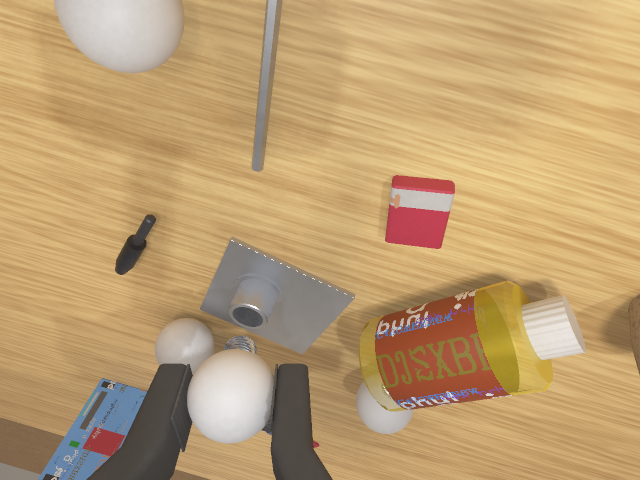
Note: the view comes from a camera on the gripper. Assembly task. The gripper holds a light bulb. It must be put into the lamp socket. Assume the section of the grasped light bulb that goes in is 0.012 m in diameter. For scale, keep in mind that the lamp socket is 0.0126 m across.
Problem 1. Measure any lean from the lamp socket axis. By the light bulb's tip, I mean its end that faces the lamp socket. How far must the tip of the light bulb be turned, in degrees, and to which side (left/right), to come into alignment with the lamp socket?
6 degrees, right
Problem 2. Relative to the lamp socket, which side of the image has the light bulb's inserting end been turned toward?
Left
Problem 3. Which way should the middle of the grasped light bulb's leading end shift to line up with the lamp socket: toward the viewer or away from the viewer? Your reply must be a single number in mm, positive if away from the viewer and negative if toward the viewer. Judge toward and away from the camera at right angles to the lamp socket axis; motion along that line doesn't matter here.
+1.0
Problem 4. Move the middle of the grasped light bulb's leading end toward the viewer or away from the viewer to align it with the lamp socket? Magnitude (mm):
away, 1.0 mm
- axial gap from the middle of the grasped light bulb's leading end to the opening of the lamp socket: 14.4 mm
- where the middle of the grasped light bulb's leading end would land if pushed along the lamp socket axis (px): [253, 317]
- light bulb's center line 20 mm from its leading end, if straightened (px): [220, 400]
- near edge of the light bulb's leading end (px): [245, 335]
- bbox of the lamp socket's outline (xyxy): [232, 307, 263, 326]
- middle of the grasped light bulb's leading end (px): [240, 349]
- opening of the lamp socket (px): [247, 317]
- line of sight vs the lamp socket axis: 58°
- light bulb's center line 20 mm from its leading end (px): [235, 380]
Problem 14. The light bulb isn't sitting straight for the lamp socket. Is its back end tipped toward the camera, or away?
Toward
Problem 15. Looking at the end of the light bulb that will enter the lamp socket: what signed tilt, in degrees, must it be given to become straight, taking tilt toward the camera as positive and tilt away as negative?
33°
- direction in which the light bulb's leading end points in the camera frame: [-0.10, -0.25, 0.96]
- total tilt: 34°
